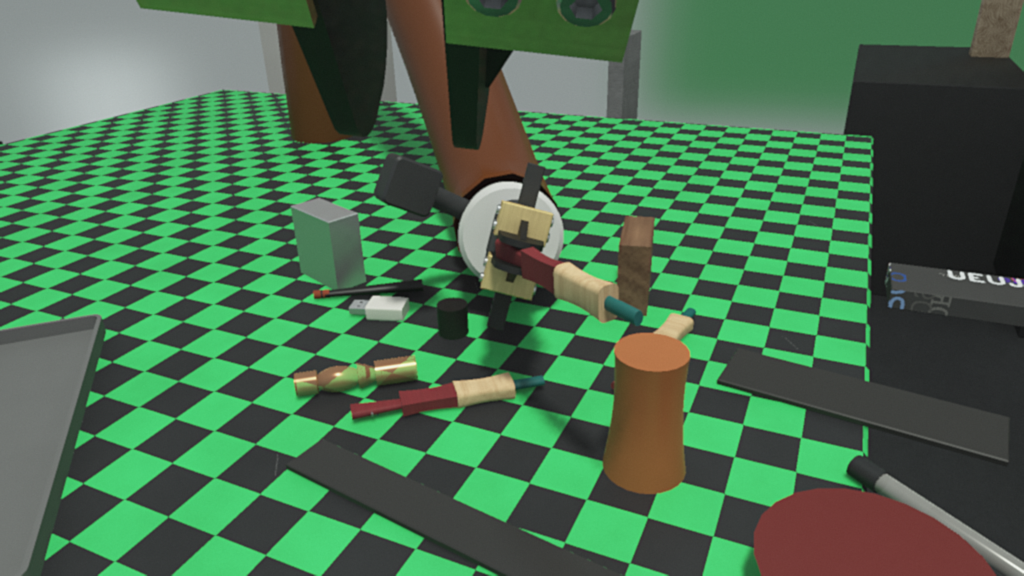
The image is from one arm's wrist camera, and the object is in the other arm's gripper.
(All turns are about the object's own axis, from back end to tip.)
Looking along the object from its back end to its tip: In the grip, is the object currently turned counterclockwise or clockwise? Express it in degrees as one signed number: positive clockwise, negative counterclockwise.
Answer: 22
